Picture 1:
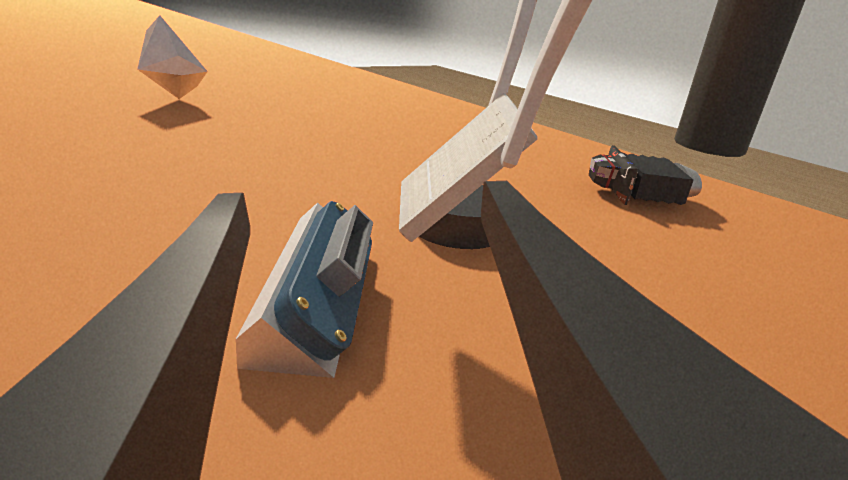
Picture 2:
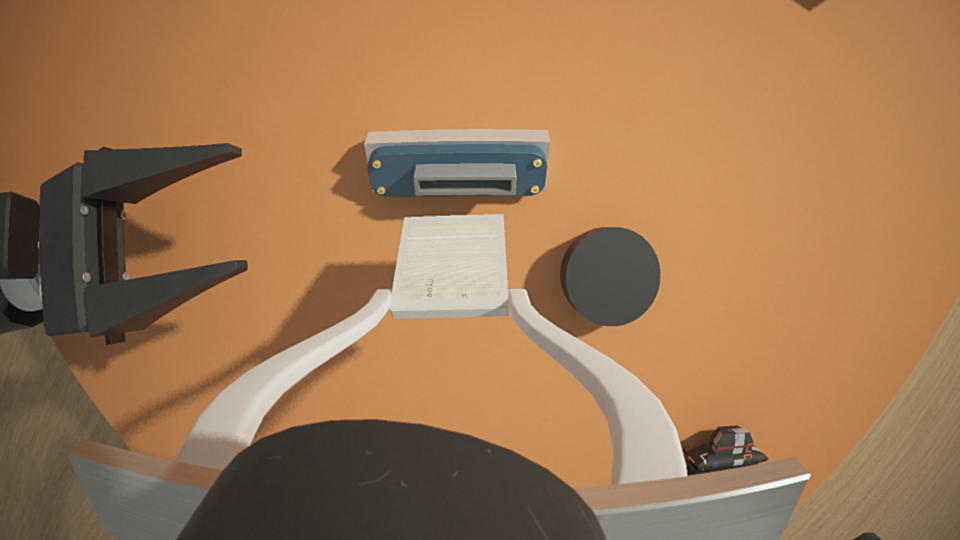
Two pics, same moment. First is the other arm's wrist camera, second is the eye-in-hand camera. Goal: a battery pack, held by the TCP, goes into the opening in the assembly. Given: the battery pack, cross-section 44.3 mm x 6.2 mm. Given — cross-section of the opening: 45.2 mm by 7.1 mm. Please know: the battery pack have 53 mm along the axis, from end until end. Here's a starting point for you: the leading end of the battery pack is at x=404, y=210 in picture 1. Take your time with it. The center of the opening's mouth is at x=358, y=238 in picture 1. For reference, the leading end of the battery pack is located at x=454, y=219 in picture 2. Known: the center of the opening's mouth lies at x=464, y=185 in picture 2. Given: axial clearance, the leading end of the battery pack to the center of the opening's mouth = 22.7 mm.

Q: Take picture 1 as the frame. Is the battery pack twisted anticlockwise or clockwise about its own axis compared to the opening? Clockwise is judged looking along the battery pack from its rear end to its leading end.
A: Anticlockwise

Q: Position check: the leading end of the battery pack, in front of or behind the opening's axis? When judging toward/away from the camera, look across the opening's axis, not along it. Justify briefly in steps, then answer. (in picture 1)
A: Picture 1: leading end at x=404, y=210, opening at x=358, y=238
Picture 2: leading end at x=454, y=219, opening at x=464, y=185
Let g be the gap along the axis, d the offset away from picture 1's camera, and s the offset downward in picture 1
s ≈ 3.3 mm
In picture 1 it looks 19.6 mm out along the axis: 0.93 g + 0.38 d = 19.6
In picture 2 it looks -4.3 mm across the axis (right is positive): 0.98 d - 0.21 s = -4.3
Solving: g = 22.6 mm, d = -3.7 mm
Answer: In front

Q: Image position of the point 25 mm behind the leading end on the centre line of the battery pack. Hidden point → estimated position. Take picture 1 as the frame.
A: x=456, y=166

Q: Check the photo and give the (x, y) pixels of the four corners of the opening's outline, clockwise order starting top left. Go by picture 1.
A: x=358, y=209, x=370, y=220, x=357, y=272, x=343, y=259

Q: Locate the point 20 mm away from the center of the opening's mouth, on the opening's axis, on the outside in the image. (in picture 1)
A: x=395, y=206

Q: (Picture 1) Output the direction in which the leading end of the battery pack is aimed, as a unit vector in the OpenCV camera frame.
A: [-0.74, 0.60, 0.30]

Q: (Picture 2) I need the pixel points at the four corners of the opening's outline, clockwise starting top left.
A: x=417, y=180, x=511, y=180, x=511, y=191, x=419, y=192

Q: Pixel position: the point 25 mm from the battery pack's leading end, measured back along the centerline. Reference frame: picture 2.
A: x=451, y=259

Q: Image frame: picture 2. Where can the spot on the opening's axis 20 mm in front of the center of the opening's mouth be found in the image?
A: x=463, y=212

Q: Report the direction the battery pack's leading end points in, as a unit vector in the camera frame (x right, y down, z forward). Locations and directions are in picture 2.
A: [-0.01, -0.75, 0.67]

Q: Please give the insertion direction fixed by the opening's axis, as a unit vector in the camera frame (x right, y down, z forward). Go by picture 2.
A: [-0.01, -0.75, 0.67]

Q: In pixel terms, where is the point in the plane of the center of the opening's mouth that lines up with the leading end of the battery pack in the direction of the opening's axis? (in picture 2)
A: x=455, y=189

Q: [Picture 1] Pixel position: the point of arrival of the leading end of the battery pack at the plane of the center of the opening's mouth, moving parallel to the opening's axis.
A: x=360, y=247
